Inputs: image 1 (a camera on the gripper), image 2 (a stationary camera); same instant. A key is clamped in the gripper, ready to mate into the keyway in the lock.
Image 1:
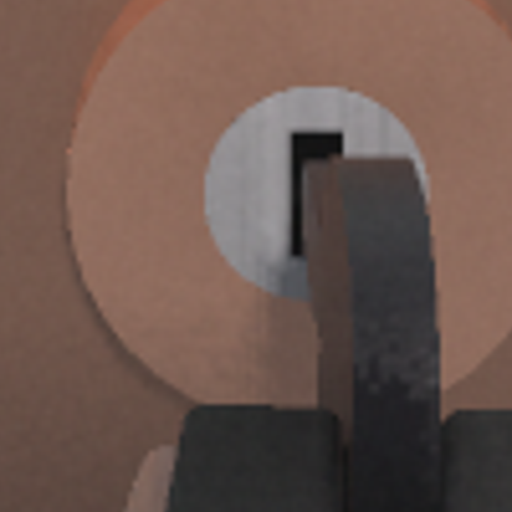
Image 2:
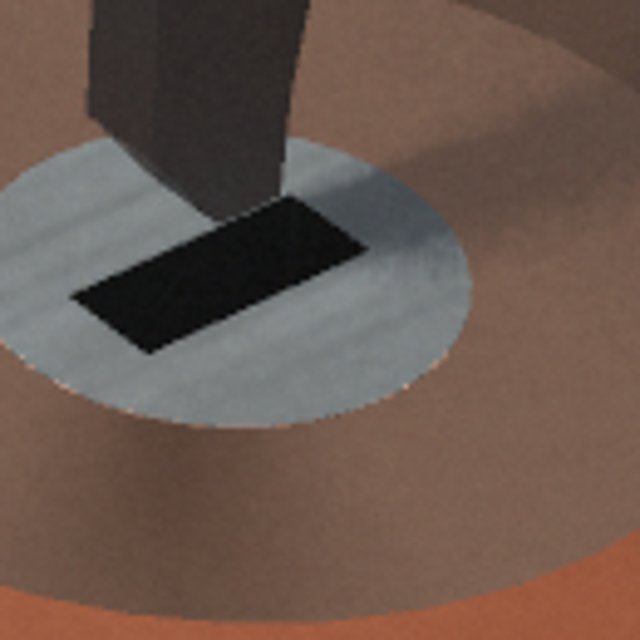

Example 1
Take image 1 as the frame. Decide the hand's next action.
It's lined up and straight, so push it straight in.
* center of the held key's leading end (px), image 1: (323, 206)
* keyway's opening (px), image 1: (316, 194)
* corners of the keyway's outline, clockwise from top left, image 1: (289, 131), (343, 131), (342, 257), (288, 257)
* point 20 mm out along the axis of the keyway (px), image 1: (336, 302)
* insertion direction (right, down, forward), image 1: [-0.08, -0.28, 0.96]
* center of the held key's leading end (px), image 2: (217, 187)
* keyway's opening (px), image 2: (220, 274)
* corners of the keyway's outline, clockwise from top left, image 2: (67, 297), (291, 194), (371, 252), (147, 357)
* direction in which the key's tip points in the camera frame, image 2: [-0.06, 0.72, 0.69]
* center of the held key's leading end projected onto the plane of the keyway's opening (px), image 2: (212, 270)
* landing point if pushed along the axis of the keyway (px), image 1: (320, 194)
